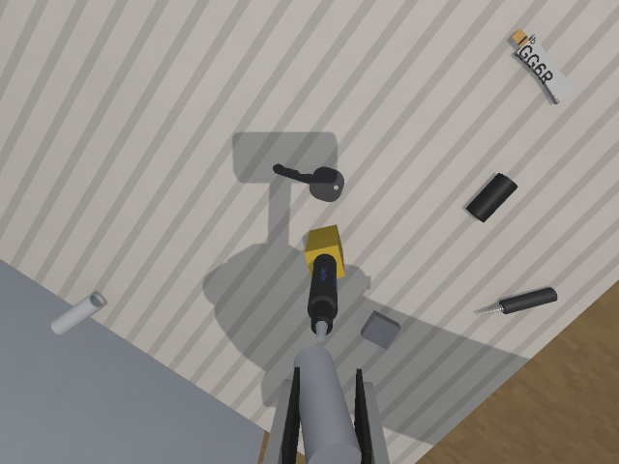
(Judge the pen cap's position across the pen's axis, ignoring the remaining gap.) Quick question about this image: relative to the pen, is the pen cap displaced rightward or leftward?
It's displaced leftward.

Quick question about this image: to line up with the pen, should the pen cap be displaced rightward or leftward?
It should be displaced rightward.

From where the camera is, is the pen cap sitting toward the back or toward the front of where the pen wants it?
back

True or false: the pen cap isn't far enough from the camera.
False

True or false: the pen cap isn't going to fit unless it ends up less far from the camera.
True

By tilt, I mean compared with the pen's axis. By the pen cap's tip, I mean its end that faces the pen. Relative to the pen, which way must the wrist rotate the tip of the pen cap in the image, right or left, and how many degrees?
Right, 10 degrees

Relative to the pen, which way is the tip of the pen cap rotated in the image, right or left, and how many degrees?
Left, 10 degrees
